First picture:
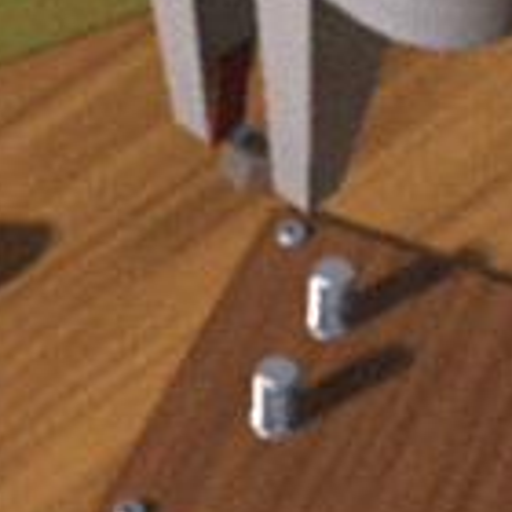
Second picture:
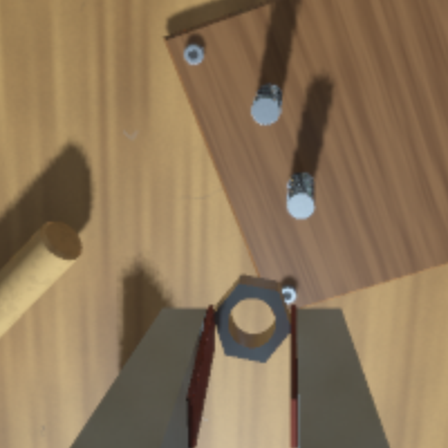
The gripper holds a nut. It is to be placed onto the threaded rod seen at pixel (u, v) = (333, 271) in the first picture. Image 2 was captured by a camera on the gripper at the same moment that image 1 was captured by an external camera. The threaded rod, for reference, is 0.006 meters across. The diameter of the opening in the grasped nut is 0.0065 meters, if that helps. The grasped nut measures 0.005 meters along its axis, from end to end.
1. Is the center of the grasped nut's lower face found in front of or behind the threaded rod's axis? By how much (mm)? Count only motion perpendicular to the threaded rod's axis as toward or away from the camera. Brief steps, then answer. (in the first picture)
The first picture: leading end at (255, 176), threaded rod at (333, 271)
The second picture: leading end at (254, 310), threaded rod at (265, 111)
Let g be the gap along the axis, d the offset away from the first picture's camera, and s the offset to the right in the first picture
s ≈ -12.2 mm
In the first picture it looks 11.9 mm out along the axis: 0.69 g + 0.73 d + 0.01 s = 11.9
In the second picture it looks 28.4 mm out along the axis: 0.28 g - 0.58 d - 0.76 s = 28.4
Solving: g = 34.6 mm, d = -16.3 mm
Answer: In front, 16.3 mm
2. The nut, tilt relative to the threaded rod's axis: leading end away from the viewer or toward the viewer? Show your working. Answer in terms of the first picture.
Leading end at (255, 176)
10 mm back along its center line: (274, 116)
If it were straight, that would be at (258, 124)
The difference has a component of 11.2 px away from the viewer
At about 5.26 px/mm, that's 11.2 / 5.26 = 2.1 mm
Its back end leans asin(2.1 / 10) = 12° that way, so its leading end points toward the viewer
Answer: Toward
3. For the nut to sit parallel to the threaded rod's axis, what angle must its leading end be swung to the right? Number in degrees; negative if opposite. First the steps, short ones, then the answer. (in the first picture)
Leading end at (255, 176)
10 mm back along its center line: (274, 116)
If it were straight, that would be at (258, 124)
The difference has a component of 15.1 px to the right
At about 7.38 px/mm, that's 15.1 / 7.38 = 2.0 mm
Its back end leans asin(2.0 / 10) = 12° that way, so its leading end points to the left
Answer: +12
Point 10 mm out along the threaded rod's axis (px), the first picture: (338, 223)
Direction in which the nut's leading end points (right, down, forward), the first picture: [-0.25, 0.70, 0.67]
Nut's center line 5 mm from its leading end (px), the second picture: (251, 322)
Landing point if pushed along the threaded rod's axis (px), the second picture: (269, 205)
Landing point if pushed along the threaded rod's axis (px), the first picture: (243, 346)
